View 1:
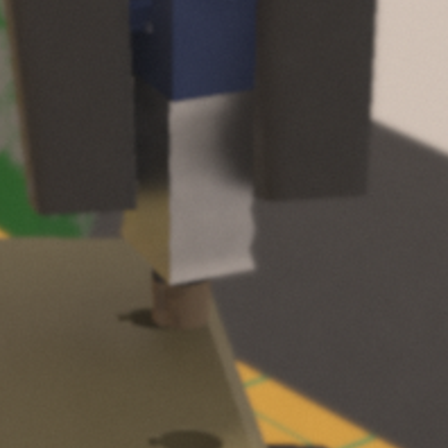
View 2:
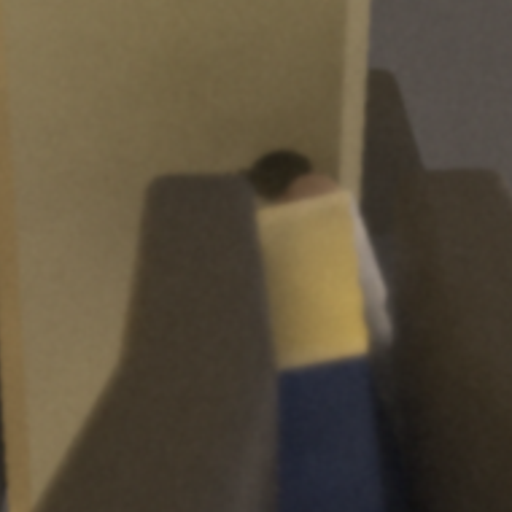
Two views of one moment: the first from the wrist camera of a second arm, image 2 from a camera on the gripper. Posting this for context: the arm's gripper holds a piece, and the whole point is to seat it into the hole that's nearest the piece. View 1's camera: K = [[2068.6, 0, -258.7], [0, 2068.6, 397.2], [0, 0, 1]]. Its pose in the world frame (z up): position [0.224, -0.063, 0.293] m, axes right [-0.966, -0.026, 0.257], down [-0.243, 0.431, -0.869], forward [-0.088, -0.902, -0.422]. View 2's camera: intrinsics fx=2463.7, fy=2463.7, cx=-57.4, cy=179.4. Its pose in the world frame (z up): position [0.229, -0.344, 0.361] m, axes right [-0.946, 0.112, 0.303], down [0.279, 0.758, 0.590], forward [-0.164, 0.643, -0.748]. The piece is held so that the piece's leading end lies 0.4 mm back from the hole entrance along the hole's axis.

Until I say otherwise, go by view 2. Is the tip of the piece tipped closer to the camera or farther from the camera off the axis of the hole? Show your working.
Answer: Tip at [313, 192]
20 mm back along its center line: [333, 397]
If it were straight, that would be at [356, 379]
The difference has a component of 13.9 px farther from the camera
At about 10.75 px/mm, that's 13.9 / 10.75 = 1.3 mm
Its tail end leans asin(1.3 / 20) = 4° that way, so its tip points closer to the camera
Answer: closer
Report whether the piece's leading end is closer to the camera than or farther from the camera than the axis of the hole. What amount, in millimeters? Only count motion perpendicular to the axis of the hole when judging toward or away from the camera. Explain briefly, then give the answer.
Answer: View 2: tip at [313, 192], hole at [280, 177]
View 1: tip at [185, 319], hole at [155, 317]
Let g be the gap along the axis, d the offset away from view 2's camera, and s the offset to the right in view 2
s ≈ 2.0 mm
In view 2 it looks 1.6 mm out along the axis: 0.63 g + 0.77 d - 0.01 s = 1.6
In view 1 it looks 0.0 mm out along the axis: 0.93 g - 0.34 d + 0.12 s = 0.0
Solving: g = 0.4 mm, d = 1.8 mm
Answer: farther, 1.8 mm
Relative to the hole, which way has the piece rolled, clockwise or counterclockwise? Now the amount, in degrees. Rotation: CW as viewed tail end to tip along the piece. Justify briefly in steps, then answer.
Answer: Across its tip, its midline runs from [284, 199] to [342, 186]
Matched to the hole, that would run from [283, 193] to [342, 192]
So it's rolled about 16° counterclockwise
Answer: counterclockwise, 16°
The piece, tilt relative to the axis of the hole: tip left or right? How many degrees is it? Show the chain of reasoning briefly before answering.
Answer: Tip at [313, 192]
20 mm back along its center line: [333, 397]
If it were straight, that would be at [356, 379]
The difference has a component of 26.9 px left
At about 15.07 px/mm, that's 26.9 / 15.07 = 1.8 mm
Its tail end leans asin(1.8 / 20) = 5° that way, so its tip points right
Answer: right, 5°
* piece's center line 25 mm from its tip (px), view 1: [185, 34]
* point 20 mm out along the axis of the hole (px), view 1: [170, 88]
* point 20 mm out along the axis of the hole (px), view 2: [321, 362]
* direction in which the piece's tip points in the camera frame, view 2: [0.04, -0.68, 0.73]
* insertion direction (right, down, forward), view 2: [-0.03, -0.62, 0.78]
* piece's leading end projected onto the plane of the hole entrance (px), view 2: [312, 189]
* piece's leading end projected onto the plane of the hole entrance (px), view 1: [185, 324]
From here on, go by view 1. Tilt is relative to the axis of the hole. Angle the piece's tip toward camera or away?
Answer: toward
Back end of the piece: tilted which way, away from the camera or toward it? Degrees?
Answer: Toward the camera, 5°
